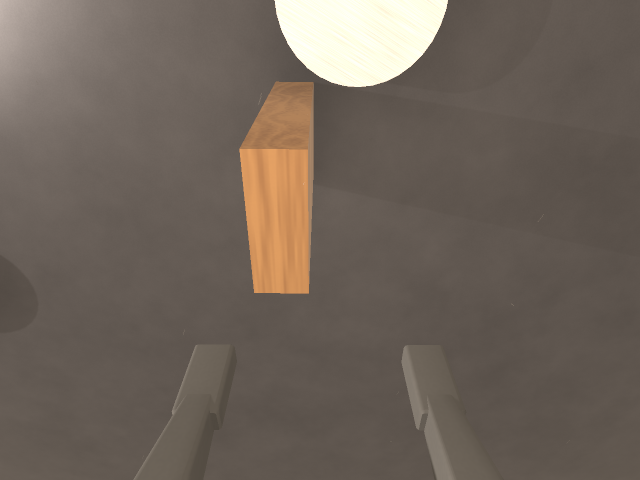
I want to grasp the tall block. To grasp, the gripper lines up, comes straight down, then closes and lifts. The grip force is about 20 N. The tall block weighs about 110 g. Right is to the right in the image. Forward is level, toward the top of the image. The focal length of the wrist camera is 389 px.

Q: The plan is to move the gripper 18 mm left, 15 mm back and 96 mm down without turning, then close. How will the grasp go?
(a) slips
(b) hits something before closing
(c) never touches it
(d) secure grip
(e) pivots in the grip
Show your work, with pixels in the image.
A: Open fingertips: [239, 223] and [326, 223]
Their height above the table: 91 mm
Way in: clear.
The fingers overlap it by 37 mm from their tips.
Width at the pads: 23 mm
Once gripped, the pads press on it head-on.
Weight: about 110 g
Center of mass: [289, 167], 18 mm horizontally from the middle of where it's gripped
The pads can hold that.
Answer: d

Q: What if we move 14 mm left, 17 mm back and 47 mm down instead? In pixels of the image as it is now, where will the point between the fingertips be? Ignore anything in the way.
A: [282, 289]

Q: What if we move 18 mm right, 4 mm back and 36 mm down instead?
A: [371, 280]

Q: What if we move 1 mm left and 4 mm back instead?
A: [314, 362]

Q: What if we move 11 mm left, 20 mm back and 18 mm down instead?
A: [287, 353]
